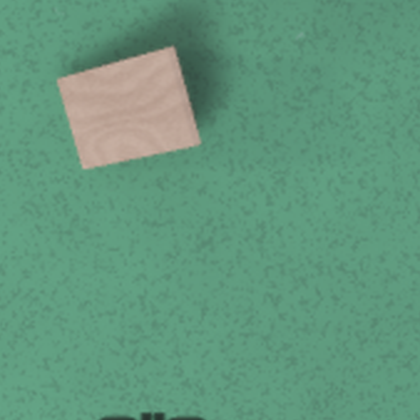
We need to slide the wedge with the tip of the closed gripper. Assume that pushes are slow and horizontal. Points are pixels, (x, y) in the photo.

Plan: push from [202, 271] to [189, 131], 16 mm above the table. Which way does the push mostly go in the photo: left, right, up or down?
up

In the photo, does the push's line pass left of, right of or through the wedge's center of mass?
Right of it

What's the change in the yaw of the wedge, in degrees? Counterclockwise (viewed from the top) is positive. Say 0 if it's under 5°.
17
